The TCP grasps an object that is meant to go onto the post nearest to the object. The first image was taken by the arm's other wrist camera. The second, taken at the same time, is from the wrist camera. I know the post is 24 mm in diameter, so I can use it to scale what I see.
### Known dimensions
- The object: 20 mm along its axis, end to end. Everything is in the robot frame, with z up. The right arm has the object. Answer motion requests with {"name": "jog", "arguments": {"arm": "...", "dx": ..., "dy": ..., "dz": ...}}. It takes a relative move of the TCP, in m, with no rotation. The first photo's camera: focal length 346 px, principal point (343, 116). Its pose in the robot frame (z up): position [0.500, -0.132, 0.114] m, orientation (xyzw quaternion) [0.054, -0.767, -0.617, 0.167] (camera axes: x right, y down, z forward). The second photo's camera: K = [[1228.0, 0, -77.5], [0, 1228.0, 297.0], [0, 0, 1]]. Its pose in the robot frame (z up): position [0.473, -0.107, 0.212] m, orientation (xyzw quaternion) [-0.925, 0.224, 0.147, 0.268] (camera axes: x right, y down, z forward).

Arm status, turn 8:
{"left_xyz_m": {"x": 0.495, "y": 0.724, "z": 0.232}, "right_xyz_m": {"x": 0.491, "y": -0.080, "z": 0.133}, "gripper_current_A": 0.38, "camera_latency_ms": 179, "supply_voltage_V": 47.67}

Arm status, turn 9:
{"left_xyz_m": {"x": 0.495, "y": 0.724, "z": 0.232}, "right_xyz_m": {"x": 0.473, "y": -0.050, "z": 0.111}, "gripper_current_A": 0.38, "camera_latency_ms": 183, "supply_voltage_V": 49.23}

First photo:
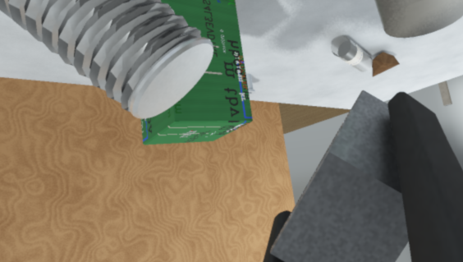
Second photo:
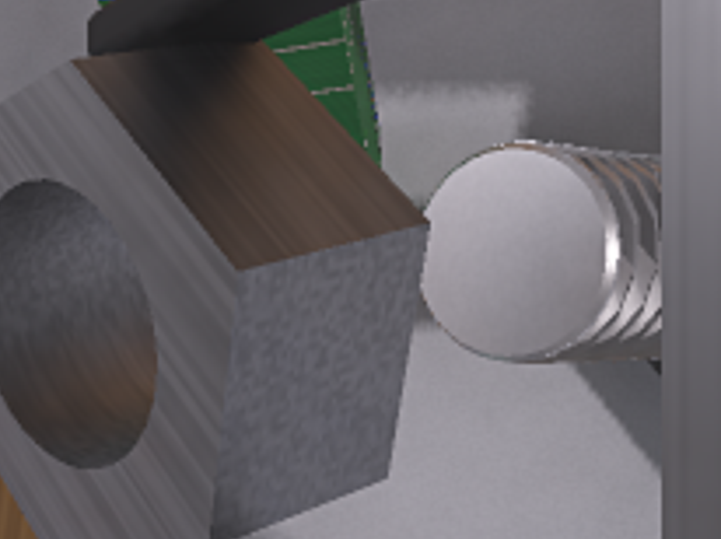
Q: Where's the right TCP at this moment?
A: {"x": 0.473, "y": -0.050, "z": 0.111}
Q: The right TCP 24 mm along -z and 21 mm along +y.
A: {"name": "jog", "arguments": {"arm": "right", "dx": 0.000, "dy": 0.021, "dz": -0.024}}
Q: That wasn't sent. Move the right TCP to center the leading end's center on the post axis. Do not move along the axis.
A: {"name": "jog", "arguments": {"arm": "right", "dx": 0.003, "dy": 0.001, "dz": 0.002}}
